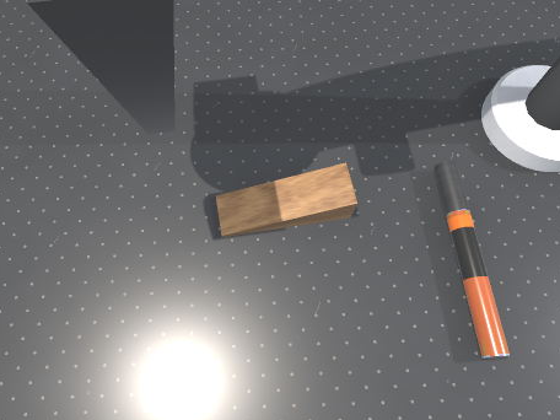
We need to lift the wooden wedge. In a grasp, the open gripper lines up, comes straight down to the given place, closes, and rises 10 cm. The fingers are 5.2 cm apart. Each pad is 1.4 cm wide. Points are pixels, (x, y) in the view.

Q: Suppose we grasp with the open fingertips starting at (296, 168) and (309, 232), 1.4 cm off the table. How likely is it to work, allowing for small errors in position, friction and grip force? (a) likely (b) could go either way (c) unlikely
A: a
